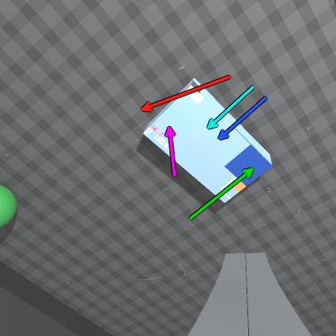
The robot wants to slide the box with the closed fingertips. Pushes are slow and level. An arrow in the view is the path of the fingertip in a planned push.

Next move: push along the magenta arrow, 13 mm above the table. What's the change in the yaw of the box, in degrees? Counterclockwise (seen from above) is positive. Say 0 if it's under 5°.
-23
